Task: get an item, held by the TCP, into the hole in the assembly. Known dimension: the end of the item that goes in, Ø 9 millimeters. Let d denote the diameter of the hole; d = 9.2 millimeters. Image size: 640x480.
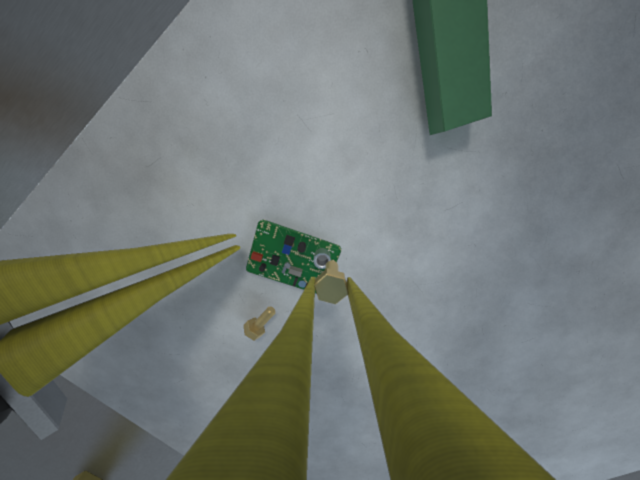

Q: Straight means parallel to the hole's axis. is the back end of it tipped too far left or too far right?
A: left

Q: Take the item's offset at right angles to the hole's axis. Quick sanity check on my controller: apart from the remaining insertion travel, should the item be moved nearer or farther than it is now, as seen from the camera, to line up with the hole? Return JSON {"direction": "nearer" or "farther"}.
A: {"direction": "farther"}

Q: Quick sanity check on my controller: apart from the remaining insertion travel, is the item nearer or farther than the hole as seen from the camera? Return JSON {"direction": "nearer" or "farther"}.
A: {"direction": "nearer"}
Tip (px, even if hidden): (331, 265)
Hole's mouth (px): (322, 261)
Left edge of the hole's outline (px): (316, 261)
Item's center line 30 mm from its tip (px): (331, 288)
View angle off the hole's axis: 25 degrees
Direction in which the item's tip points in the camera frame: [0.06, -0.31, 0.95]
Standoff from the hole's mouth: 1.62 cm
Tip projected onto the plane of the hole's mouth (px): (331, 256)
